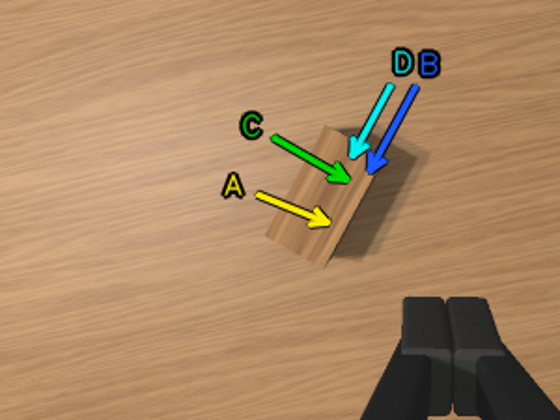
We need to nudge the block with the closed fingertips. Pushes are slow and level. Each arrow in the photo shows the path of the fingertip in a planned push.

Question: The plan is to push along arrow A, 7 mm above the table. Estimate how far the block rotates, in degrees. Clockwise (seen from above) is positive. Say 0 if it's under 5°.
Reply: -53
